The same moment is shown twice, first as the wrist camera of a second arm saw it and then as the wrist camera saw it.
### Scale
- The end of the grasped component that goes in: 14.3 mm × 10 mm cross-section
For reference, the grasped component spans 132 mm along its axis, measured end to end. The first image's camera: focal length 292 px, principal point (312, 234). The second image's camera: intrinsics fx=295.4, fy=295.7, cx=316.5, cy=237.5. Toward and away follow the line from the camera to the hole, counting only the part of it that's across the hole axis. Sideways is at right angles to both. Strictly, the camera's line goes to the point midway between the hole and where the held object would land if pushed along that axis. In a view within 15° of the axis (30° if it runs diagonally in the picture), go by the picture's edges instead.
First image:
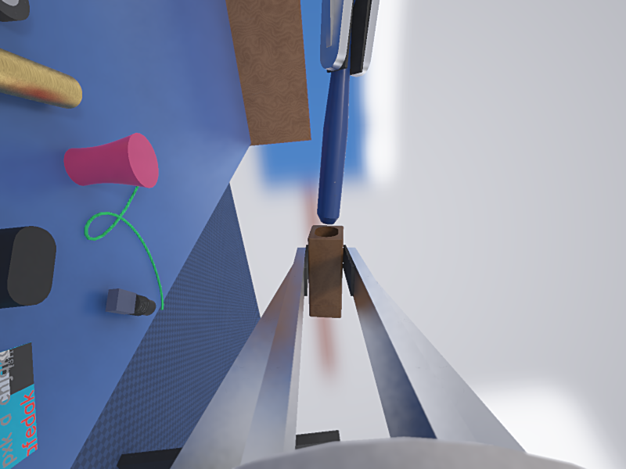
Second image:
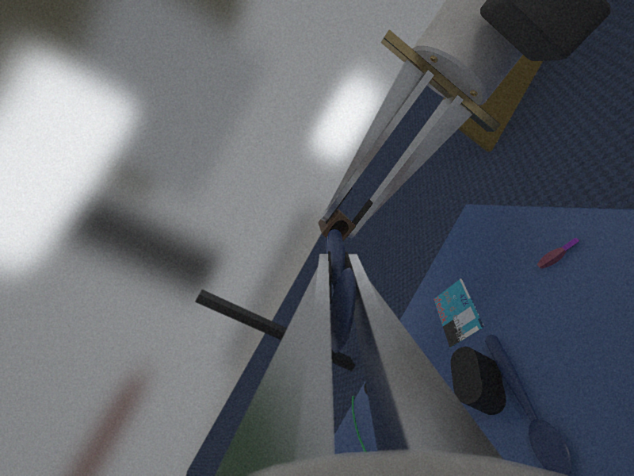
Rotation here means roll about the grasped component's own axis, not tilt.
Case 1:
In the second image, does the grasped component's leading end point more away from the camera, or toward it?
away
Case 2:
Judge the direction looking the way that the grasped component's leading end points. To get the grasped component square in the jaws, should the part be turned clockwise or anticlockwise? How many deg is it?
16 deg anticlockwise
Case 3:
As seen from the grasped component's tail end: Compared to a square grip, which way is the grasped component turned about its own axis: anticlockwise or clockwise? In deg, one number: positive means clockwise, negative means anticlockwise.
16
